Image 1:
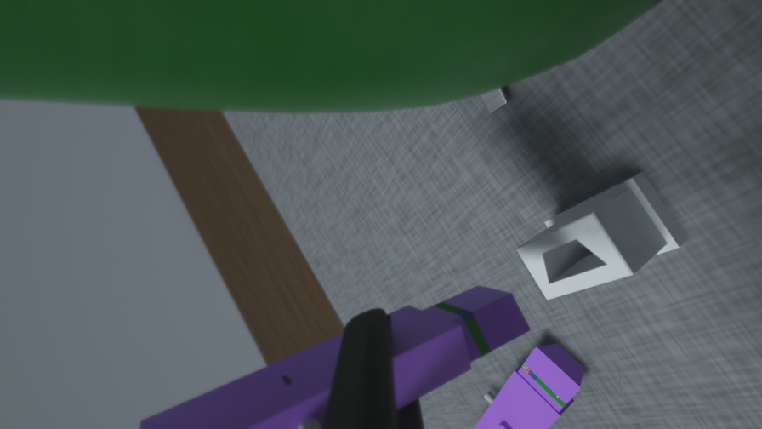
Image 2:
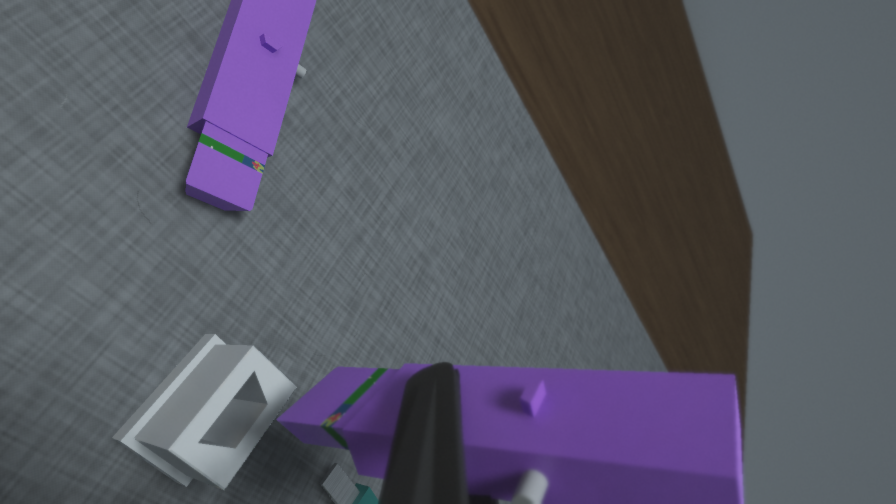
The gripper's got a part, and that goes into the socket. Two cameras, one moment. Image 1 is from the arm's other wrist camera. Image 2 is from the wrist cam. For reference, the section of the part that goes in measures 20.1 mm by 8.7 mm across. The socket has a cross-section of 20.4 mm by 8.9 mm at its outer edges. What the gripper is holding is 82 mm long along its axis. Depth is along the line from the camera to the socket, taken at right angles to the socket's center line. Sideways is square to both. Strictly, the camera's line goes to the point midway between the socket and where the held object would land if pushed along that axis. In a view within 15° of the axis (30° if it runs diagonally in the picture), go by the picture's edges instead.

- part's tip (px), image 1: x=498, y=304
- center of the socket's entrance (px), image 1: x=567, y=260
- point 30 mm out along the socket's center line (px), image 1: x=499, y=311
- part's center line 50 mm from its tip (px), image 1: x=317, y=391
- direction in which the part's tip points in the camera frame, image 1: [0.86, -0.27, 0.42]
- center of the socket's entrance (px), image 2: x=240, y=415
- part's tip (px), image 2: x=313, y=407
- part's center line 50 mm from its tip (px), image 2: x=524, y=428
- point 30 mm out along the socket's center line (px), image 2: x=313, y=430
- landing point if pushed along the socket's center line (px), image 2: x=254, y=398
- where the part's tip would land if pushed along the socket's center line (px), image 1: x=553, y=264

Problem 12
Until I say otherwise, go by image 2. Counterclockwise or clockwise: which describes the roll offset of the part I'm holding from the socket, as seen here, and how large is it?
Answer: Clockwise, 21°.

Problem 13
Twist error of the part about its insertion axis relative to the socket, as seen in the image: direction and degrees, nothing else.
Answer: clockwise 21°

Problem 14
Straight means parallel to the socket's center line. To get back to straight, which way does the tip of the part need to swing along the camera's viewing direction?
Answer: Away from the camera

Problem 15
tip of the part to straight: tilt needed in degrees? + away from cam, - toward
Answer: +9°

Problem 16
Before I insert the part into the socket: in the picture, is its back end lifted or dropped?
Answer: Lifted

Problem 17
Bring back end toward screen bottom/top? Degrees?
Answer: Toward screen bottom, 2°

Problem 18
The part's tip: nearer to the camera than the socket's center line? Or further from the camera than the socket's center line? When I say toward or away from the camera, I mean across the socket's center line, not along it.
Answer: further

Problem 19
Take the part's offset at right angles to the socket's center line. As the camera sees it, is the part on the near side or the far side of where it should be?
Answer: the far side
